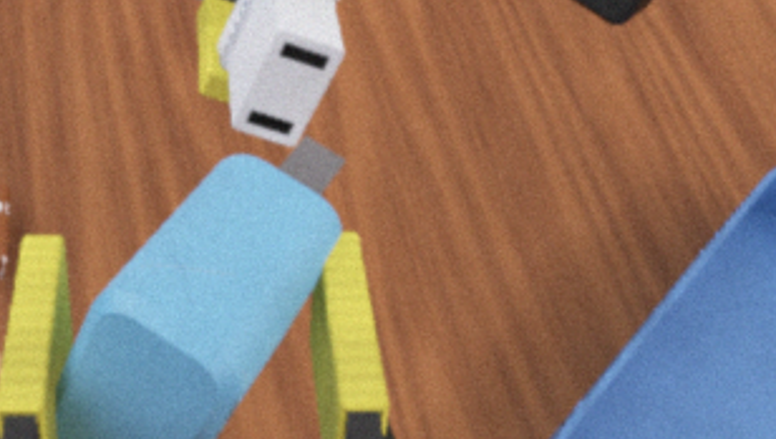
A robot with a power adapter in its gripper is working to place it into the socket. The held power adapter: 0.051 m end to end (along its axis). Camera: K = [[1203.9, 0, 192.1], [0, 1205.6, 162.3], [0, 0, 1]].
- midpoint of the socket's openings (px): (287, 90)
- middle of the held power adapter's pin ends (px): (305, 183)
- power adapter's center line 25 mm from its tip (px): (230, 282)
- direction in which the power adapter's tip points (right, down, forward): [0.44, -0.46, 0.77]
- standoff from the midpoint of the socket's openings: 21.2 mm
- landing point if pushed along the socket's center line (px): (294, 98)
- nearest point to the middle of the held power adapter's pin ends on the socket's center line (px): (298, 175)

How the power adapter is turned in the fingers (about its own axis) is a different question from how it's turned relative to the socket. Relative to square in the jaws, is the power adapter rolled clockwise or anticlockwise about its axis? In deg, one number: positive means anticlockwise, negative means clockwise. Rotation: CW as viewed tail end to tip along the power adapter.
-22.3

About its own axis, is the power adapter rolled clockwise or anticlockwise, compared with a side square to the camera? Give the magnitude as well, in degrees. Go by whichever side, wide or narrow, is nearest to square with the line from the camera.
6.7° anticlockwise

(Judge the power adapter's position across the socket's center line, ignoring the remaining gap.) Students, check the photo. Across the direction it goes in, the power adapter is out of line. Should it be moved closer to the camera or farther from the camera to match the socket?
Closer

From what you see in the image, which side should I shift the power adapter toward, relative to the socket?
The left

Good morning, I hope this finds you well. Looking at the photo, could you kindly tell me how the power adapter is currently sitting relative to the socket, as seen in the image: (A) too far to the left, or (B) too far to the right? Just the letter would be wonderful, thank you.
B

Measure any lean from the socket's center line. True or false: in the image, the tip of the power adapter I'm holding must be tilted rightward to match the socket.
False

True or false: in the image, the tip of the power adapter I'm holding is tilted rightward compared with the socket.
True

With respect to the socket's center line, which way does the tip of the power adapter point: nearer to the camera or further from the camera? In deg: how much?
9.9° further
